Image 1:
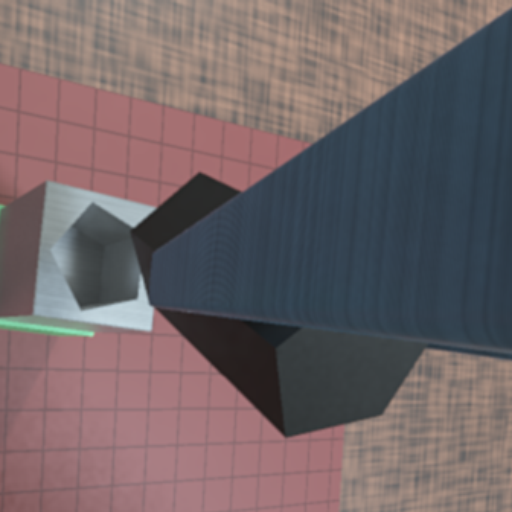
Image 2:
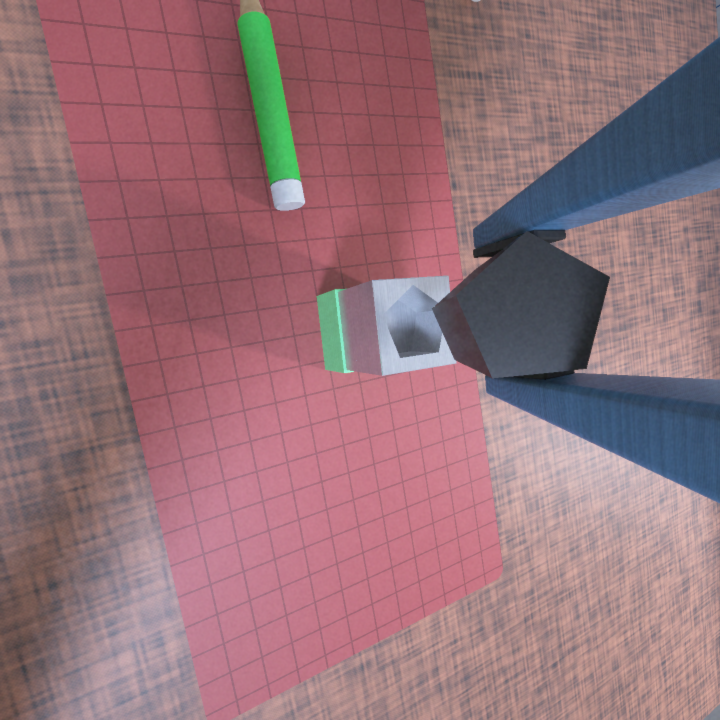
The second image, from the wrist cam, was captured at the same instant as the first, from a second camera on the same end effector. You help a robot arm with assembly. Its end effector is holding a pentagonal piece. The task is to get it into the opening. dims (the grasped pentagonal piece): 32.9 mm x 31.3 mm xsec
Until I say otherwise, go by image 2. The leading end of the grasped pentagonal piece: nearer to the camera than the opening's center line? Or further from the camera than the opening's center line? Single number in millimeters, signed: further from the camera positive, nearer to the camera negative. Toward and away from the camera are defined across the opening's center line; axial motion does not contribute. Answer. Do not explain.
-1.6
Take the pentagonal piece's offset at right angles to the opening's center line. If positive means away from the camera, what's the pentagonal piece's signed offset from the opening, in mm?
-1.6 mm
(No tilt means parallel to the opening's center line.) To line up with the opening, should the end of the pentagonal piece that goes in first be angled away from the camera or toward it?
toward
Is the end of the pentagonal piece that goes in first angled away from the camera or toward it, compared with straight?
away
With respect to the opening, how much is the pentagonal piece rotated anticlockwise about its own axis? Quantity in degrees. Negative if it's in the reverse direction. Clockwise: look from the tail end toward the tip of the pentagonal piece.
0.0
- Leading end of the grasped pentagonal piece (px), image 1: (191, 244)
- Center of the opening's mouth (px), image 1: (102, 259)
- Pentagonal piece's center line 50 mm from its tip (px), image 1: (331, 342)
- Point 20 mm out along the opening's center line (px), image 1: (136, 251)
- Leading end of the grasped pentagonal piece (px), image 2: (479, 318)
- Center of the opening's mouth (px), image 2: (416, 323)
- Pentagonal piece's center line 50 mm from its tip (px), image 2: (525, 311)
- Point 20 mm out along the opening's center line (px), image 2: (442, 321)
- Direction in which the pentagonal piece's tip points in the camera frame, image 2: [0.08, -0.07, 0.99]
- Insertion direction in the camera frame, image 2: [-0.40, -0.03, 0.92]
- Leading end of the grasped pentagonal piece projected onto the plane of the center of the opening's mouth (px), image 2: (413, 324)
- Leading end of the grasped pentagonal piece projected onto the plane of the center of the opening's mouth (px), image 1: (101, 264)
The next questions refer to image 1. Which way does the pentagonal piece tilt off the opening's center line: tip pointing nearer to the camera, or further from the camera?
Further
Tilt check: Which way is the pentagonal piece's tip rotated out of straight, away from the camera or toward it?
The tip is rotated 12.0° away from the camera.
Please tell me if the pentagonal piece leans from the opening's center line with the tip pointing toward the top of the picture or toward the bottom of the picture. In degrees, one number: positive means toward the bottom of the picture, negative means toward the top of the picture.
-25.6
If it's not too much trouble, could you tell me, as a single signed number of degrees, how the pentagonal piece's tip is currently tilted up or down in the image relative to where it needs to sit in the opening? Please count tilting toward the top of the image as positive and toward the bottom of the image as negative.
+25.6°
